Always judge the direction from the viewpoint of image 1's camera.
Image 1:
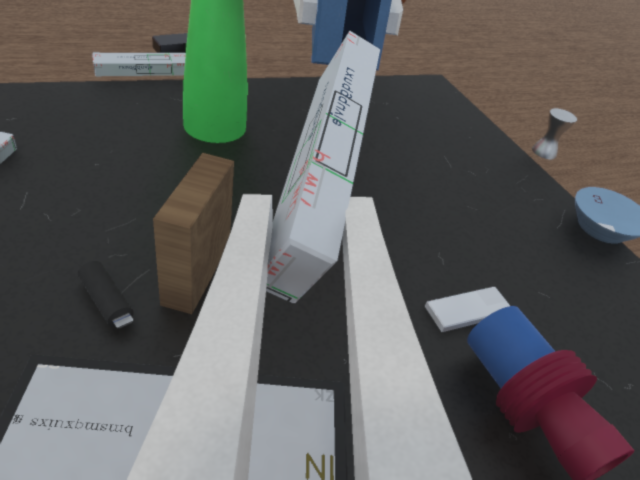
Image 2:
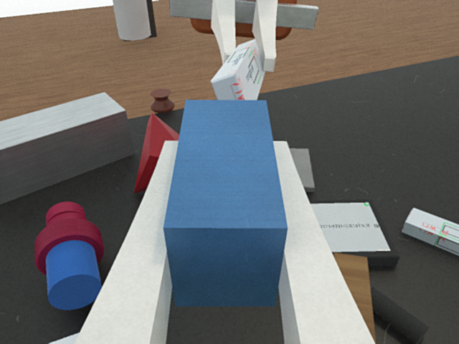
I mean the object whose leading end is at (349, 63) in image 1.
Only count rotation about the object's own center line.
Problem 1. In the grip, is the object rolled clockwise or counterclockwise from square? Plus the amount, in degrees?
Clockwise, 26°

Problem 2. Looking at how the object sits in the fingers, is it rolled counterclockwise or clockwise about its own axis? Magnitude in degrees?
Clockwise, 26°

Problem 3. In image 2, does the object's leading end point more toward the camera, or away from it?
Toward
